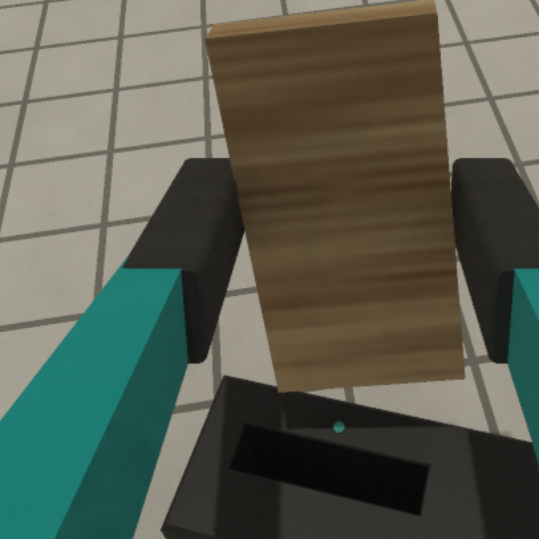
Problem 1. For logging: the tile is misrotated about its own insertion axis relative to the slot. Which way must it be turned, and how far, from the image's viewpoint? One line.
clockwise 14 degrees
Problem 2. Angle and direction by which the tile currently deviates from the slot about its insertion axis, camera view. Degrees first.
14° counterclockwise
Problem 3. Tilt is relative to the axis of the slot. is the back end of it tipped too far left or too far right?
left
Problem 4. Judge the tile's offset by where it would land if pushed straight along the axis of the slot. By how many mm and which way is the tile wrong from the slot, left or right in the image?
9.2 mm right
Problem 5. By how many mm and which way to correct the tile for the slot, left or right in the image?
9.2 mm left
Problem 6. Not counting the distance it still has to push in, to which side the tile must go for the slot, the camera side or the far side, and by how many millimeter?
To the camera side, 11.4 mm.
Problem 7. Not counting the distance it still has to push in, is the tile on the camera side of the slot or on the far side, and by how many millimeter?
On the far side, 11.4 mm.
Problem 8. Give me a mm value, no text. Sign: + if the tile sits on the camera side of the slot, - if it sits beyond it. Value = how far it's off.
-11.4
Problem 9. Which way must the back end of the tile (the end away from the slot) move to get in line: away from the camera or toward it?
Toward it
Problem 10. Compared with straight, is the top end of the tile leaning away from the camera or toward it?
Away
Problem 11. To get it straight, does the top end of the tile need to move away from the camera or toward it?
Toward
